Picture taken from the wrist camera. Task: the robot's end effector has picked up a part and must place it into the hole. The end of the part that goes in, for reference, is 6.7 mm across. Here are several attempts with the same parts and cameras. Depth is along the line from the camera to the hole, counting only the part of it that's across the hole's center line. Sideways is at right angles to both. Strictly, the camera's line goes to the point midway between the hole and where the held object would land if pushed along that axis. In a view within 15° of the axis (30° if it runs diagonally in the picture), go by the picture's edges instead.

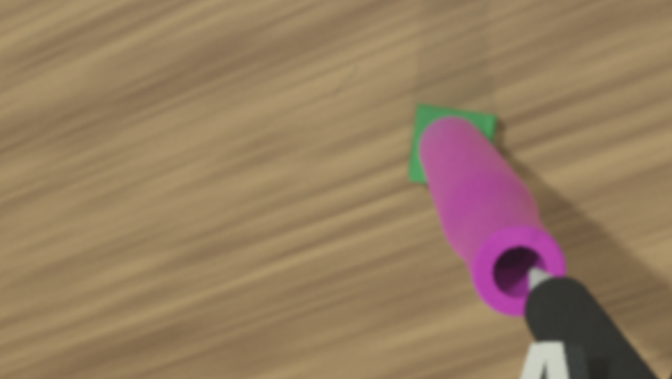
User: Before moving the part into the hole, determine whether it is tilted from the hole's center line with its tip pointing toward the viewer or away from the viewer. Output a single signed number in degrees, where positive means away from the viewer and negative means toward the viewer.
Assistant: 0

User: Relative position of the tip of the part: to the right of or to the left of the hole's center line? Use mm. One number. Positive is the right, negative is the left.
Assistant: 1.8
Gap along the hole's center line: 2.9 mm

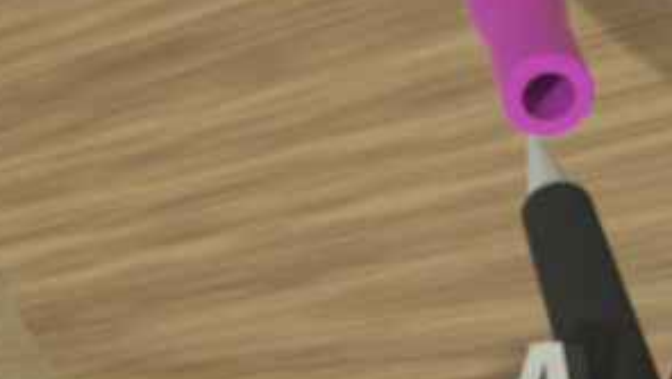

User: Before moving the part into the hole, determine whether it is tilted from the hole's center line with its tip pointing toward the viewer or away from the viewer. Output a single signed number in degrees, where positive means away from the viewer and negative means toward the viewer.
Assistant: -1

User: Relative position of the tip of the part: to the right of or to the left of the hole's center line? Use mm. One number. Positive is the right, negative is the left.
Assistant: -3.5
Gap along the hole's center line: 11.4 mm

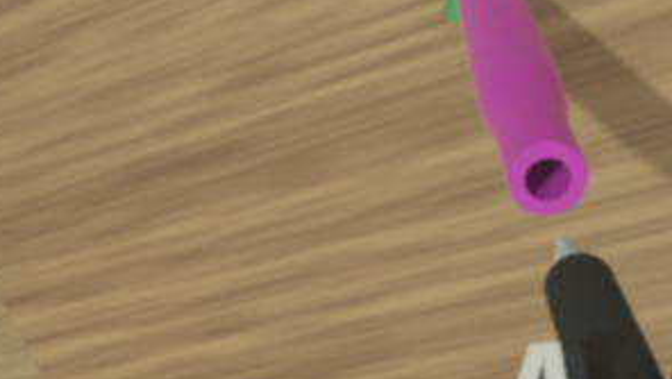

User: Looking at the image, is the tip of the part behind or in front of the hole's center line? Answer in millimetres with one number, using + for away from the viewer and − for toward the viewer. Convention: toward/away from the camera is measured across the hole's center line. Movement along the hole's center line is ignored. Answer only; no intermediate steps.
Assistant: -3.7

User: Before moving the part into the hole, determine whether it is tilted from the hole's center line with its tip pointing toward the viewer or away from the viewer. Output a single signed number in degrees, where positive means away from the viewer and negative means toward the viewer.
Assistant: 10

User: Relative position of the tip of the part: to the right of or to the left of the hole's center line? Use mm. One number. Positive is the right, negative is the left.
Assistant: -0.7
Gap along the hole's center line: 27.0 mm

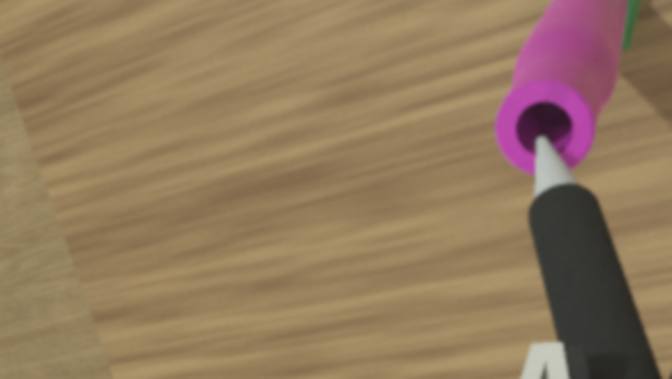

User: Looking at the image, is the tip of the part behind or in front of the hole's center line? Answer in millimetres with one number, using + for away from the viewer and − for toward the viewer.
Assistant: 1.2

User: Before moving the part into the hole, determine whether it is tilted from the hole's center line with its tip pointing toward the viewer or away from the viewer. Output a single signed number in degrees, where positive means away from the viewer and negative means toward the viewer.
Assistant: -10

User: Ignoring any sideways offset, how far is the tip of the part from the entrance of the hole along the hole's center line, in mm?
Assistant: Hard to tell when looking along the axis: probably 0 to 11 mm. A side view would settle it.

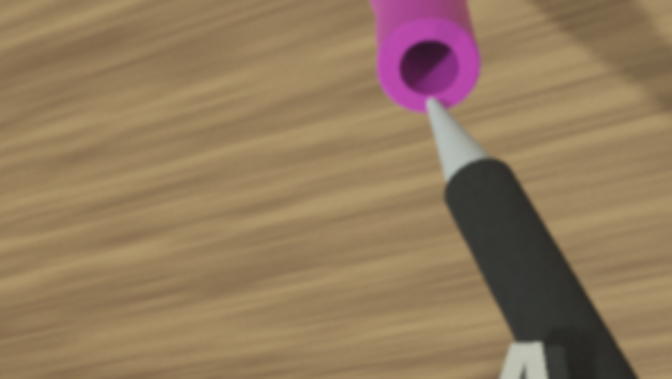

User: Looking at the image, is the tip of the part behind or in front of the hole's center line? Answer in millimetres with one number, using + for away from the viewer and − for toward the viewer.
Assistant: 3.9

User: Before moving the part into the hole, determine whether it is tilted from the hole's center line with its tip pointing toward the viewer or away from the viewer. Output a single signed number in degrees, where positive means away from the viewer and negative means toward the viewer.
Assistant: -11
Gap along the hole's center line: 1.9 mm

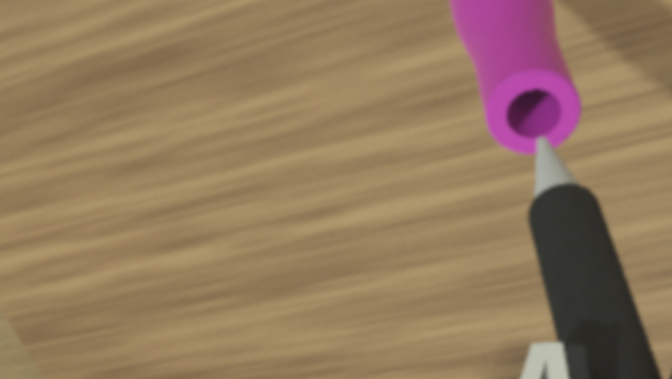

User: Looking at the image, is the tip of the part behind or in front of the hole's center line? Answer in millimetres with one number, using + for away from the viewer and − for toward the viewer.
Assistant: 0.0

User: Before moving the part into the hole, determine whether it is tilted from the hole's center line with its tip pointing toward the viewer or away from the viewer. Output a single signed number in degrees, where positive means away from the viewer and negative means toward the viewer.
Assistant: 0

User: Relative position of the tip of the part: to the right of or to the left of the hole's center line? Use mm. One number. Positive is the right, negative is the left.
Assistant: 0.0
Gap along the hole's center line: 7.7 mm

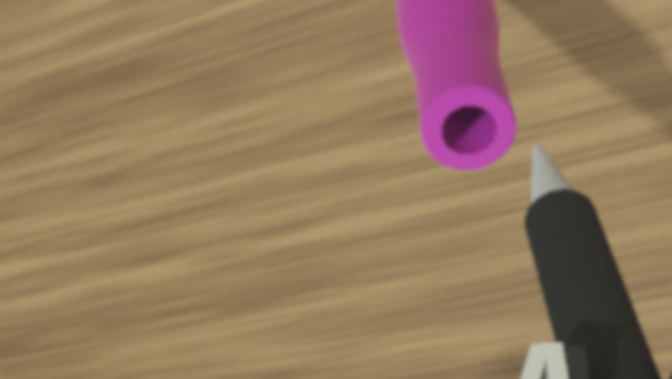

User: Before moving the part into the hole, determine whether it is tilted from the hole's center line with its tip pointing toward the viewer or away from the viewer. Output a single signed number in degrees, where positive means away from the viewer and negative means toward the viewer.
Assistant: 1

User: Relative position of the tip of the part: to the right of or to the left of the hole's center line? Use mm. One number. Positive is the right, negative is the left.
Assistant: 8.1
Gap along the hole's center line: 5.8 mm

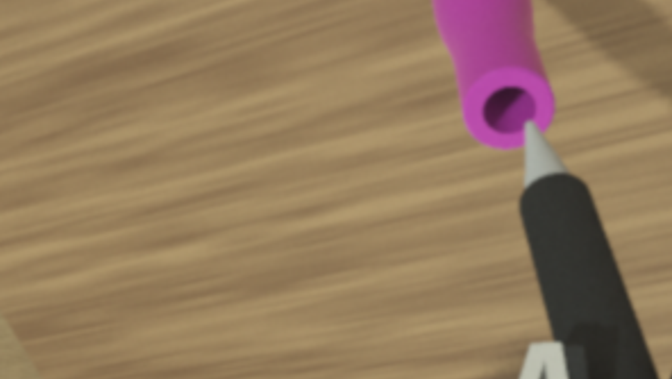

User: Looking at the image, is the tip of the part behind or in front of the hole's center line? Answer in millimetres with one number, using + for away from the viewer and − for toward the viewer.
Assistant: -3.2

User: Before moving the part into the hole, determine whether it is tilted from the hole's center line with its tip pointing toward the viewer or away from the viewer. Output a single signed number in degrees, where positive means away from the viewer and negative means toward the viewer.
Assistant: -3

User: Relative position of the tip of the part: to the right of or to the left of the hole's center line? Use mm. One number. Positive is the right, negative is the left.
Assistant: 2.2
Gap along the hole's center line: 11.5 mm
